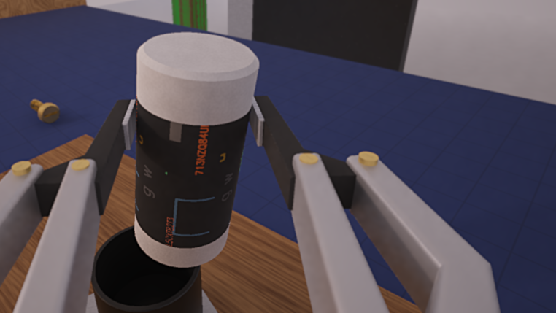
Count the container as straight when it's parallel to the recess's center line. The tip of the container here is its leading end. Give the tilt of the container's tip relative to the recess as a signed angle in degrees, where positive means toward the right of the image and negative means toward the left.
-6.6°
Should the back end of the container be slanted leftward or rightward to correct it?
It should be slanted leftward.
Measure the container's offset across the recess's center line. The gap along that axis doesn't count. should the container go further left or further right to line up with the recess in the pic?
further left
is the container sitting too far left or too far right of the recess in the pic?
too far right
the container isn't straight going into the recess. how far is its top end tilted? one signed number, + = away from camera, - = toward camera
-4.8°
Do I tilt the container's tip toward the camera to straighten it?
Yes.
